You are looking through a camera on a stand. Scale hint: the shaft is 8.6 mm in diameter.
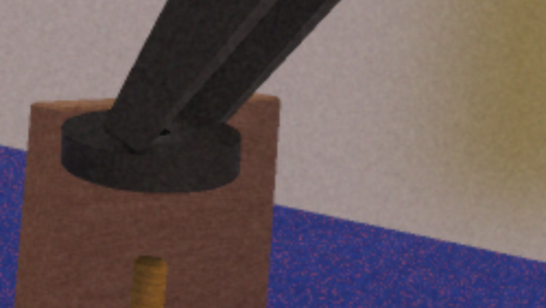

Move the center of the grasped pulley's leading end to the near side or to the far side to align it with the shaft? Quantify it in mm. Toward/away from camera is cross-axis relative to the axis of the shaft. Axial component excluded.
Hard to tell from this view: somewhere between 4.0 mm to the far side and 15.0 mm to the far side. A closer look or another angle would help.
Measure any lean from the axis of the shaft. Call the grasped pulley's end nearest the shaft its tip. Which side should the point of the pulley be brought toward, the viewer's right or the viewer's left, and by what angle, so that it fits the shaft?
The viewer's left, 3°
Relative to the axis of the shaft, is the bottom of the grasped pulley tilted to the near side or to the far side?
Far side
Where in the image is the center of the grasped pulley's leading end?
(149, 167)
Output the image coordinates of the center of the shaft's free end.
(150, 258)
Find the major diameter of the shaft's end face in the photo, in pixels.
26
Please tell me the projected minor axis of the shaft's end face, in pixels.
5
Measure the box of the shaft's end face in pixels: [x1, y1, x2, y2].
[138, 255, 163, 261]
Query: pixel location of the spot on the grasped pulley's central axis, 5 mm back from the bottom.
(150, 147)
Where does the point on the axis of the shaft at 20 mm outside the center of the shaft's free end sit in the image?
(156, 178)
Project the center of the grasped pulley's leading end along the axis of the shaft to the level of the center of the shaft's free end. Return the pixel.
(142, 261)
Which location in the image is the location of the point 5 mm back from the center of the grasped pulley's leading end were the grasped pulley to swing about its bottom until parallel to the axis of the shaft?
(151, 147)
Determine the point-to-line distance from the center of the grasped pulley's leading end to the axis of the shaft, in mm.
5.8
